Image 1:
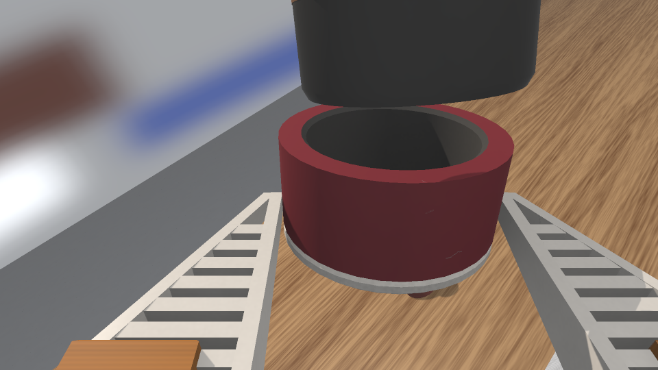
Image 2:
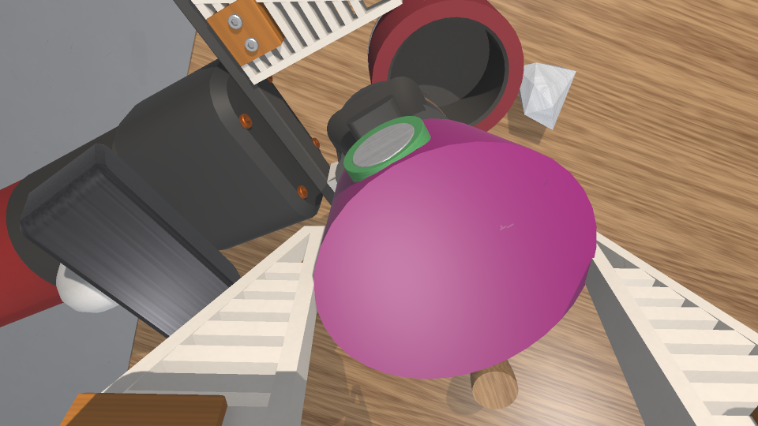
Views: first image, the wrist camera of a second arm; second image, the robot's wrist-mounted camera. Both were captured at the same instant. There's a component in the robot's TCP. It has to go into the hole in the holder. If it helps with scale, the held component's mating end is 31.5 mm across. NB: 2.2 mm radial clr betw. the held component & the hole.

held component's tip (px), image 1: (411, 87)
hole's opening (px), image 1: (392, 130)
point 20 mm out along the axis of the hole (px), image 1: (400, 28)
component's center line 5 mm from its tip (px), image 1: (411, 51)
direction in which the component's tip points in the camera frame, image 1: [0.09, 0.94, 0.34]
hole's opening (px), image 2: (448, 81)
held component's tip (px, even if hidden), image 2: (387, 133)
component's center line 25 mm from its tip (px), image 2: (404, 168)
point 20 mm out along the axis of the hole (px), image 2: (462, 110)
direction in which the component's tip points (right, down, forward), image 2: [-0.16, -0.49, 0.85]
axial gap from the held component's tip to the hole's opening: 14.7 mm
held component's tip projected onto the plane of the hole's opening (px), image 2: (382, 110)
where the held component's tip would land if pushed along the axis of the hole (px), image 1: (403, 178)

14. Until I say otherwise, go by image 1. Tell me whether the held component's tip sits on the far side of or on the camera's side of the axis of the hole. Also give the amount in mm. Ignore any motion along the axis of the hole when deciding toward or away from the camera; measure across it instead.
22.0 mm to the camera's side

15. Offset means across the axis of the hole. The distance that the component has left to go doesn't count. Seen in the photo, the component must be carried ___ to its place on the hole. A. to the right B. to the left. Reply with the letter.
B

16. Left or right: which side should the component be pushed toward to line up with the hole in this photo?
left

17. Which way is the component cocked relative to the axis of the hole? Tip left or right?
right

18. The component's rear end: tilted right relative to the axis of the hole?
no

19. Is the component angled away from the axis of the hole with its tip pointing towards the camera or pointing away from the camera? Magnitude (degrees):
7 degrees towards

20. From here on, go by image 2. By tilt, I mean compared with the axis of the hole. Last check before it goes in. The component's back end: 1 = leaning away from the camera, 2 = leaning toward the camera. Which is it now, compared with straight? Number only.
2
